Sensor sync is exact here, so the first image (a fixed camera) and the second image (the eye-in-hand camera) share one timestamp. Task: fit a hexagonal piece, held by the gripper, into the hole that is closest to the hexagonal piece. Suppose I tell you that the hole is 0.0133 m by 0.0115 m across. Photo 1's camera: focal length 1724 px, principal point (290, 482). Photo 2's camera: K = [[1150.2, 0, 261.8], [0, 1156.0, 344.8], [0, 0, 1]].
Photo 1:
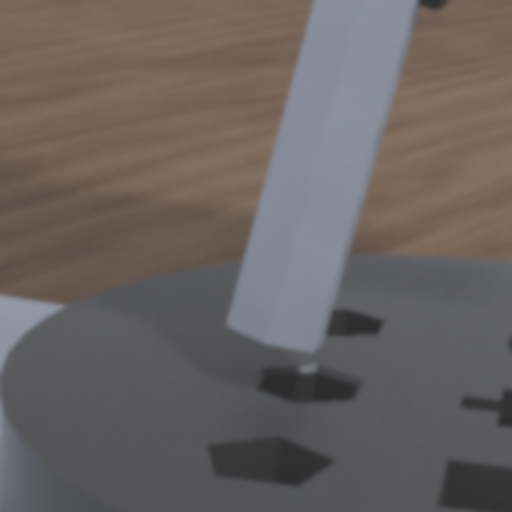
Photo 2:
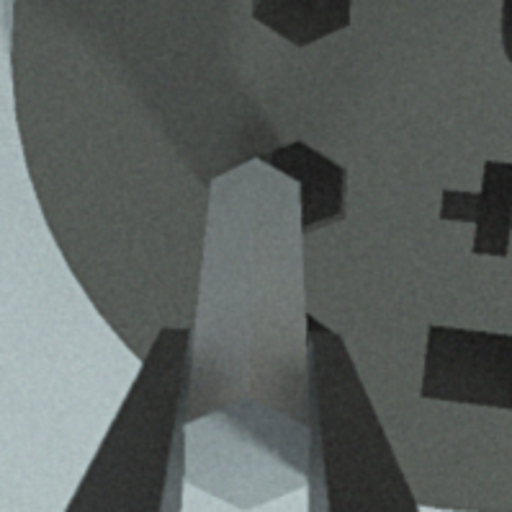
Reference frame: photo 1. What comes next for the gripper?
Swing the hexagonal piece's back end 11.8 degrees left and 5.3 degrees toward the camera, pivoting on its tip. Move the hexagonal piece 4 mm right and 1 mm toward the camera. Then push it straight in.
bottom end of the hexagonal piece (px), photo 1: (274, 334)
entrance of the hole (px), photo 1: (307, 383)
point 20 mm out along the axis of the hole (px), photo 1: (319, 219)
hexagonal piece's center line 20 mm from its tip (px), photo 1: (320, 171)
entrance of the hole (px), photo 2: (296, 189)
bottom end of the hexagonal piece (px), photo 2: (254, 204)
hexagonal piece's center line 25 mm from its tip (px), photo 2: (251, 306)
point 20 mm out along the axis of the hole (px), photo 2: (266, 279)
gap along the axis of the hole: 5 mm
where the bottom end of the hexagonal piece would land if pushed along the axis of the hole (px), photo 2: (263, 182)
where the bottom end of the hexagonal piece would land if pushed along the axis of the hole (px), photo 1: (272, 378)
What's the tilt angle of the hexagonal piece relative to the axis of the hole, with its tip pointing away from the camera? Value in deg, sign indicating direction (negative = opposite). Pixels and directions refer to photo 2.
9.8
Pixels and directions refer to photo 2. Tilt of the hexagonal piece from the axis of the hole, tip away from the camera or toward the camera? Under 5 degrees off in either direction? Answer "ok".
away
